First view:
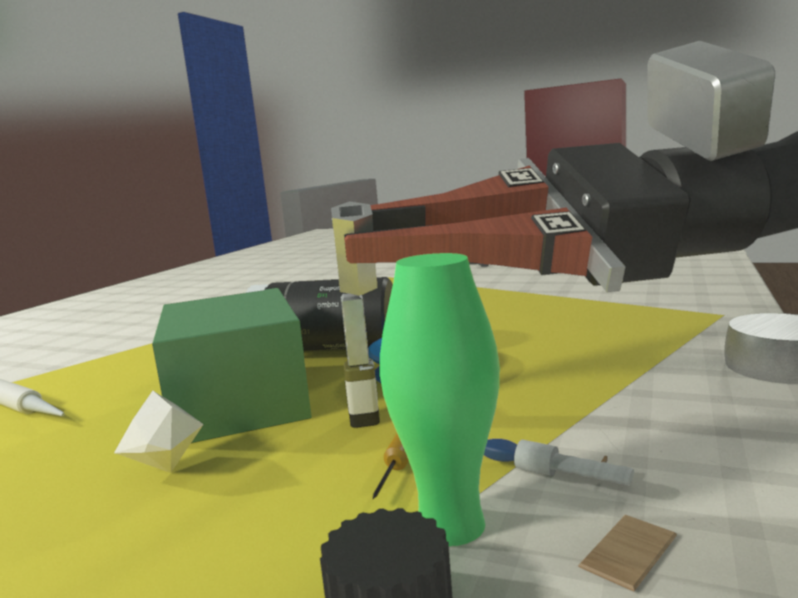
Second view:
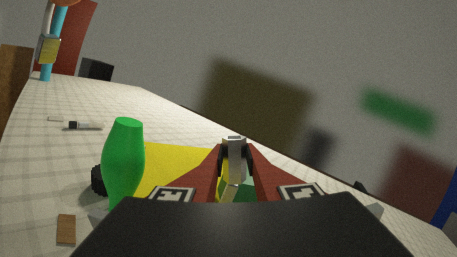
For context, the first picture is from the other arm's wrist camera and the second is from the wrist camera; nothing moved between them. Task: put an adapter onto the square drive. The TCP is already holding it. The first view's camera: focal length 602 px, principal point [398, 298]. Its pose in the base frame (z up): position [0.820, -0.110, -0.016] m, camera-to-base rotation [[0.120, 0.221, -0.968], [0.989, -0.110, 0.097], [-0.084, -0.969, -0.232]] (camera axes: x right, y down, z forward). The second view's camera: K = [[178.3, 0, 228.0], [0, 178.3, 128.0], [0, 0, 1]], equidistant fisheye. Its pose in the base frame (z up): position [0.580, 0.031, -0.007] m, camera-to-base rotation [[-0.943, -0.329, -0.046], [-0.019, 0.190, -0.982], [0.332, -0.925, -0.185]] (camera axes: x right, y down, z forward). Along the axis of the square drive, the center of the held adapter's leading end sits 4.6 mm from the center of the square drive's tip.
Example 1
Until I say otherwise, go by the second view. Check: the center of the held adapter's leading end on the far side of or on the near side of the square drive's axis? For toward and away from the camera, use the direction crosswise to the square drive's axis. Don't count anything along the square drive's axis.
Near side
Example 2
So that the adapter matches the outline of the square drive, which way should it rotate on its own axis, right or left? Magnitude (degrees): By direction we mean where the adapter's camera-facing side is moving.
0°
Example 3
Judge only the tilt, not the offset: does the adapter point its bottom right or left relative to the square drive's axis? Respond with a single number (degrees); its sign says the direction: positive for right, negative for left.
20
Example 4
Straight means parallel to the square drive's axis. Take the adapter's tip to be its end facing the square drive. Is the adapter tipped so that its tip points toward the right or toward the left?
Its tip points toward the right.
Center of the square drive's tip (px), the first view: [351, 294]
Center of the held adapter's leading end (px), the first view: [357, 284]
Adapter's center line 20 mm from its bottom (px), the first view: [354, 245]
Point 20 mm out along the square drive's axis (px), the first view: [346, 251]
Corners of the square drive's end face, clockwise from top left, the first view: [342, 294], [359, 292], [360, 295], [342, 297]
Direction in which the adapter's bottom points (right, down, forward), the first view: [0.04, 0.83, 0.56]
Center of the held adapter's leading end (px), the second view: [234, 179]
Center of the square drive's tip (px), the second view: [233, 182]
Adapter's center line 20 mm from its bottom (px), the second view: [234, 157]
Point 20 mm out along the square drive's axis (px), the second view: [242, 162]
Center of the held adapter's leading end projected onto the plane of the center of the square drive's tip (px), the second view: [232, 184]
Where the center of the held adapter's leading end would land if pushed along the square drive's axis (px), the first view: [358, 294]
